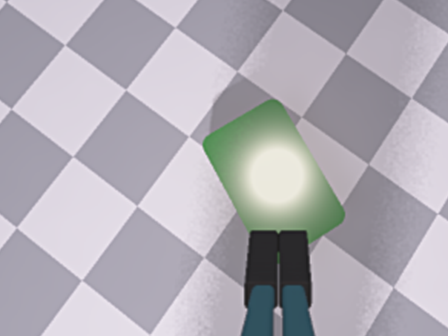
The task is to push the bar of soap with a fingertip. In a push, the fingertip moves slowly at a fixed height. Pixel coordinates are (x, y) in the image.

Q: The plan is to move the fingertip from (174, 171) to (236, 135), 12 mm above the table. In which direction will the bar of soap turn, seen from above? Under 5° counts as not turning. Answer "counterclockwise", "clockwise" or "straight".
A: clockwise
